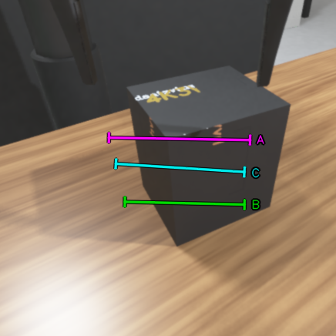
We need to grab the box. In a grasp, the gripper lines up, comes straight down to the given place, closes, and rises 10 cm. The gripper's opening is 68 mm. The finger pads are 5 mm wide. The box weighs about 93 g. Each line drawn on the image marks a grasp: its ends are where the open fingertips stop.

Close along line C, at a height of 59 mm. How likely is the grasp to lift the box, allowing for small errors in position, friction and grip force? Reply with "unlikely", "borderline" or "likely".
unlikely
